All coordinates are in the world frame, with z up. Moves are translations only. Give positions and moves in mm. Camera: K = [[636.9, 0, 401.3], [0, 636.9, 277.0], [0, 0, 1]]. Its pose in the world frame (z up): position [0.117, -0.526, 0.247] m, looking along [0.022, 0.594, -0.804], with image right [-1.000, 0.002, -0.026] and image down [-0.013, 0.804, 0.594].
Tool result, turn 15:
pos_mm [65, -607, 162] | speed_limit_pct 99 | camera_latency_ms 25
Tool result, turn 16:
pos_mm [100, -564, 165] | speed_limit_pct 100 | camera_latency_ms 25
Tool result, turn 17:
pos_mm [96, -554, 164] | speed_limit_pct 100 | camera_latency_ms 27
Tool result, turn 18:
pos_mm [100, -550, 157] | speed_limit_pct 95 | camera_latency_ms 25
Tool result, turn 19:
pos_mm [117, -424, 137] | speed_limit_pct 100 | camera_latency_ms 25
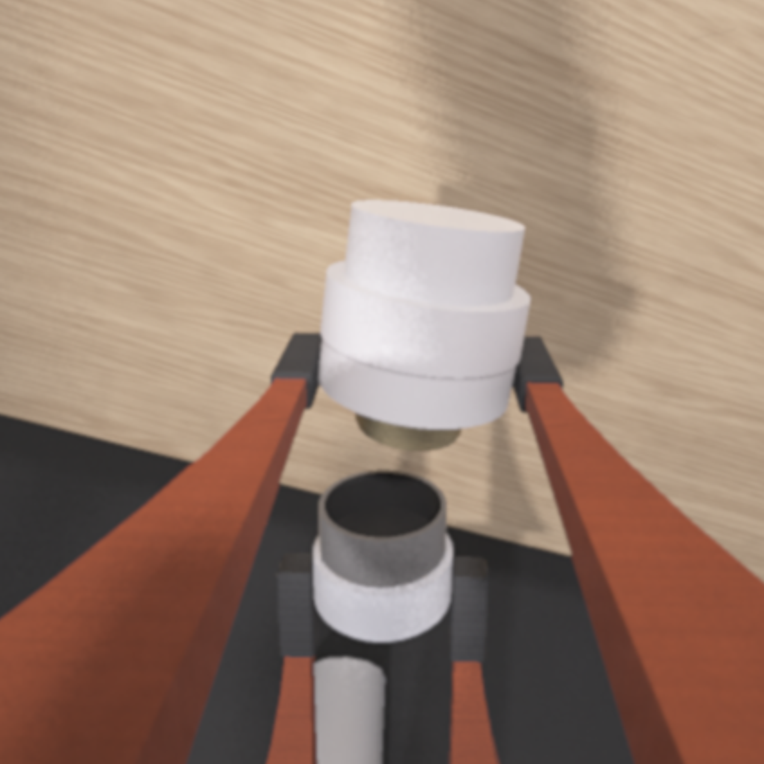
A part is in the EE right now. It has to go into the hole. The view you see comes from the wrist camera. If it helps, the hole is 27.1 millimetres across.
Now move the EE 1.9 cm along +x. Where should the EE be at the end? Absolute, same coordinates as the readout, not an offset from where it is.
[136, -424, 137]
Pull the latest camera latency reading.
25 ms
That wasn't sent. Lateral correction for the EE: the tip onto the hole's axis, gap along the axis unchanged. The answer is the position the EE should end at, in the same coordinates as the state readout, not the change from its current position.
[123, -423, 135]
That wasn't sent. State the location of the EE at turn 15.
[65, -607, 162]
